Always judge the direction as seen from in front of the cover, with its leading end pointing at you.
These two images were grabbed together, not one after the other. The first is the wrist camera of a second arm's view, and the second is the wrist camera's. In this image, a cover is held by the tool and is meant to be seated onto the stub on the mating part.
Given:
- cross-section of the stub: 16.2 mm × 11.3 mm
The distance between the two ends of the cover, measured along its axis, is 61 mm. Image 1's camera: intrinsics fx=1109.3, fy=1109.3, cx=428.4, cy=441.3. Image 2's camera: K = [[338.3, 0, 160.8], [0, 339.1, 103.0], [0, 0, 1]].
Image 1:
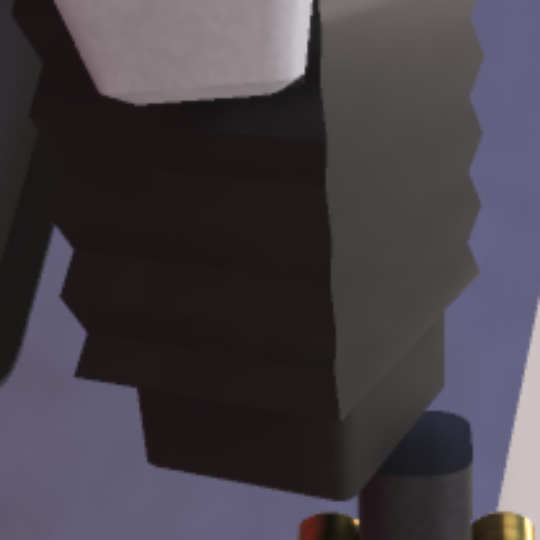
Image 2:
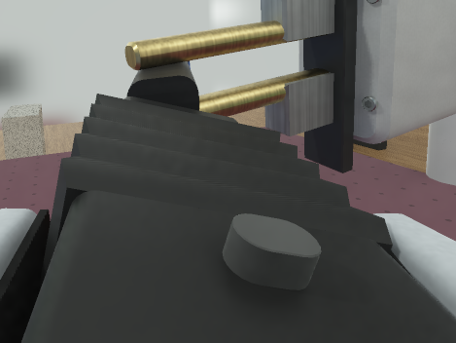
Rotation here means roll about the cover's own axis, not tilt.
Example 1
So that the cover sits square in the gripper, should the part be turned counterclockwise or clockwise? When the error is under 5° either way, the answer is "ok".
clockwise
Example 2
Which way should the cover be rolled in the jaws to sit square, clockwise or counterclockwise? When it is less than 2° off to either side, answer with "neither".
clockwise
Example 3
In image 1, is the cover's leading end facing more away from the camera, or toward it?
away
